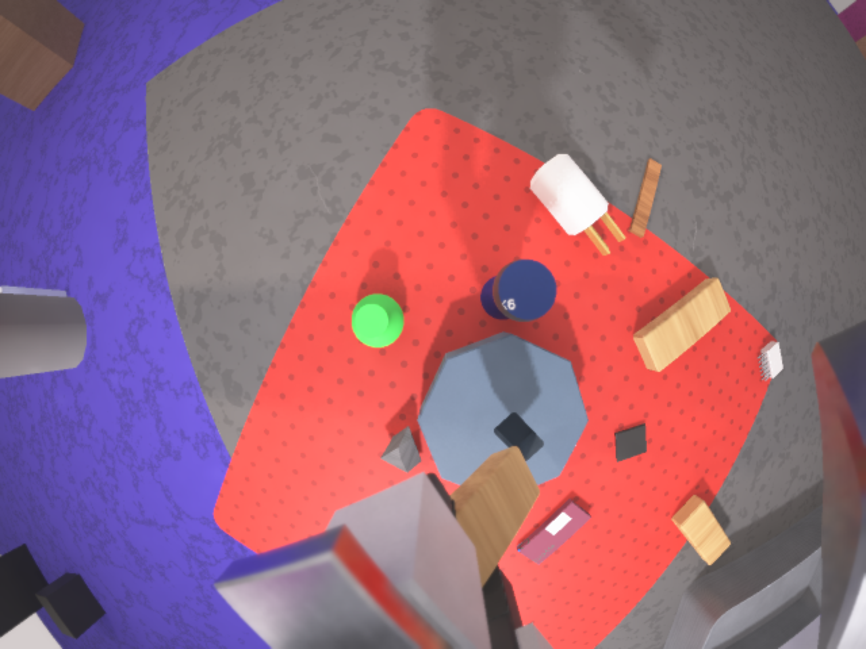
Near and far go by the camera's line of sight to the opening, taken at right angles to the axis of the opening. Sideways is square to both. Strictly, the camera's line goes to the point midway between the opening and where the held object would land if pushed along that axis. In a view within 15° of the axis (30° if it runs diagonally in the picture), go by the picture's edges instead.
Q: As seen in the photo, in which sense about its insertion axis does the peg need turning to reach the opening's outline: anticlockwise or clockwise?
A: anticlockwise
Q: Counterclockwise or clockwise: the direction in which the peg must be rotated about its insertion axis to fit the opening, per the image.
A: counterclockwise
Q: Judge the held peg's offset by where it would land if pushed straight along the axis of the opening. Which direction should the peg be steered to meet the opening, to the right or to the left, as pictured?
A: It should be steered to the right.
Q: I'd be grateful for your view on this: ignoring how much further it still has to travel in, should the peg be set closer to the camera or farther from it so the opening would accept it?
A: closer
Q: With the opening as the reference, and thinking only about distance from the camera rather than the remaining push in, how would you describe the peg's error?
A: Further from the camera than the target
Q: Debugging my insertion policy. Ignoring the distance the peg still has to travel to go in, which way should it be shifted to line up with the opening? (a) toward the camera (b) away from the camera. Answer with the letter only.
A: a
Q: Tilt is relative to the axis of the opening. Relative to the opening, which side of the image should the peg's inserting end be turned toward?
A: Left
